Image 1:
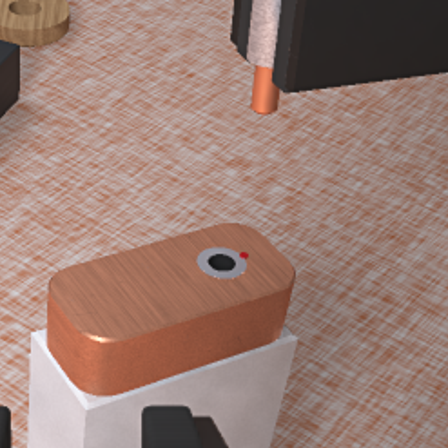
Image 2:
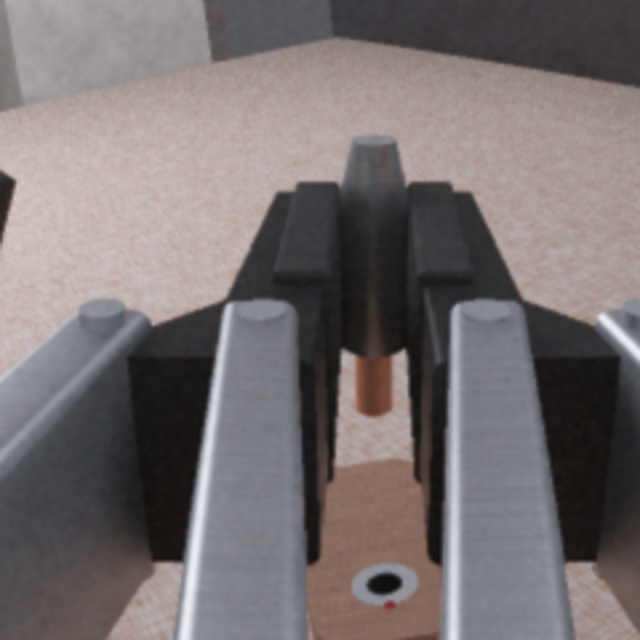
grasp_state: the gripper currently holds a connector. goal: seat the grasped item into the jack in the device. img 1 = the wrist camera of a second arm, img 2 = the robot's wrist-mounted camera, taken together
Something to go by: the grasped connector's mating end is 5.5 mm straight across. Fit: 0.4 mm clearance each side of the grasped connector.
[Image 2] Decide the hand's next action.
Tilt the connector's tail end 6 degrees to the left, pivoting on its tip. Shift the connector 2 mm to the left and 5 mm further from the camera. Then push it straight in.
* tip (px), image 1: (263, 110)
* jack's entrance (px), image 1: (221, 262)
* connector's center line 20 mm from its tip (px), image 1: (275, 12)
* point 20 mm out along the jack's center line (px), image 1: (235, 187)
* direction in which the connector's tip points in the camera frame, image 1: [-0.01, 0.75, 0.66]
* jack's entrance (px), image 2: (384, 584)
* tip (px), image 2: (373, 411)
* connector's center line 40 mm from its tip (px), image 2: (373, 145)
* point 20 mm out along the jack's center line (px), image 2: (371, 486)
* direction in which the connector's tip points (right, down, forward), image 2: [0.00, 0.95, 0.31]
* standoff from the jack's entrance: 36 mm
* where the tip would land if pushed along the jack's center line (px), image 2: (398, 600)
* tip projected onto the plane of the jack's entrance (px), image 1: (235, 253)

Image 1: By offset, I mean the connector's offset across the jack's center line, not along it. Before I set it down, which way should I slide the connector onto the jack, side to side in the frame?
Left
